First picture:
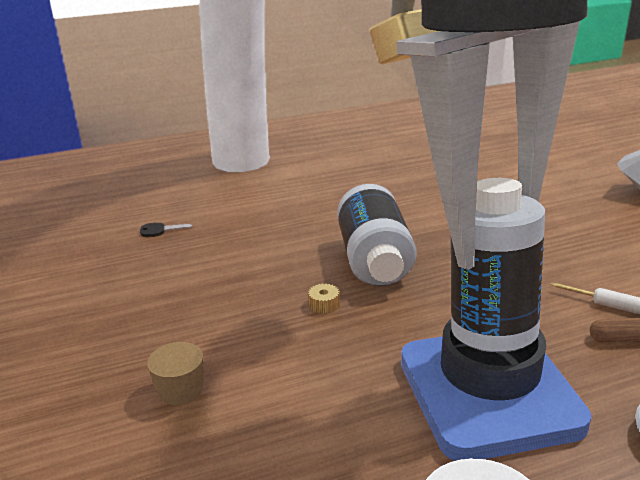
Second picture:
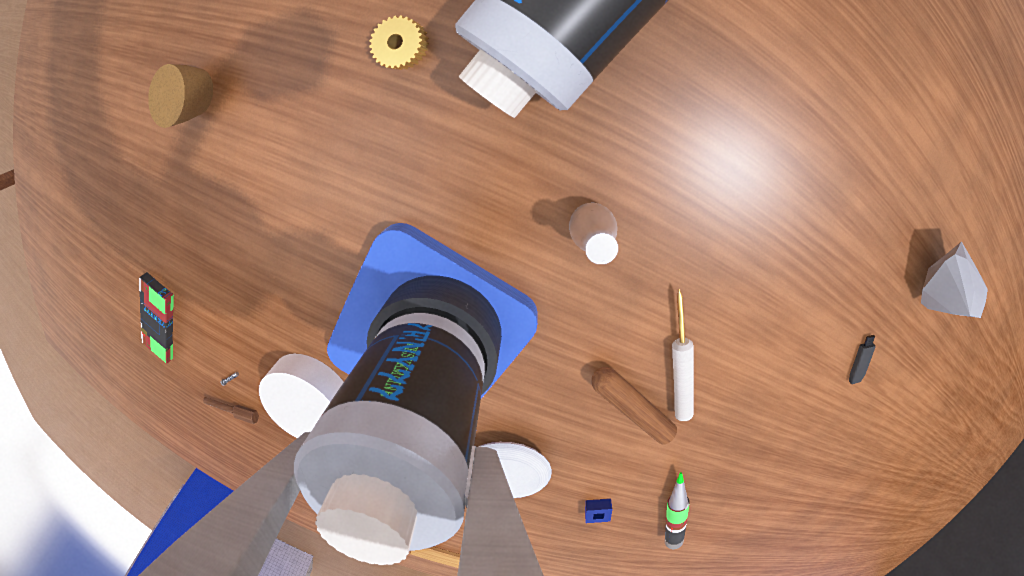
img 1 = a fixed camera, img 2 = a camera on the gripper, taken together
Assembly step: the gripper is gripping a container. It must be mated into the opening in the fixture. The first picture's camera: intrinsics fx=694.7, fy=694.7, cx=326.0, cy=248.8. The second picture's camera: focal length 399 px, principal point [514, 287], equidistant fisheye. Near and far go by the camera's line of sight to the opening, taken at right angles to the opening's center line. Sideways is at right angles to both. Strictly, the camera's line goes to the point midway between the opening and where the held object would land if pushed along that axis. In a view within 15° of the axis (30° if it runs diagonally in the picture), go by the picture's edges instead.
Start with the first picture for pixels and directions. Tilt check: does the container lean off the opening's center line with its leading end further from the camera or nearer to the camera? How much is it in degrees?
6° nearer
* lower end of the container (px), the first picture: [494, 331]
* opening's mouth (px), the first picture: [493, 337]
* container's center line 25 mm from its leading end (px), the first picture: [495, 292]
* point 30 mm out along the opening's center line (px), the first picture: [498, 294]
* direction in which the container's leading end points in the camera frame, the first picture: [0.08, 0.91, 0.40]
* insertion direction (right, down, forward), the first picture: [0.03, 0.86, 0.50]
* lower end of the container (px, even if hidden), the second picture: [427, 364]
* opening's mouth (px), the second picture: [429, 357]
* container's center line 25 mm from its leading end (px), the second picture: [413, 398]
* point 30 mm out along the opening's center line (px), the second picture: [411, 404]
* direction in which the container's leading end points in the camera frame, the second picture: [0.01, -0.33, 0.94]
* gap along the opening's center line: 0.47 cm
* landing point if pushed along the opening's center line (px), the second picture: [430, 357]
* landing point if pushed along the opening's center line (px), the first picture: [493, 337]
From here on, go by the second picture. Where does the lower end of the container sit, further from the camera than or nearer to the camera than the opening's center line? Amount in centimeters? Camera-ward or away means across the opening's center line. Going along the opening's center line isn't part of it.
0.00 cm
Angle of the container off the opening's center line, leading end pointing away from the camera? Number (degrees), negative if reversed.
7
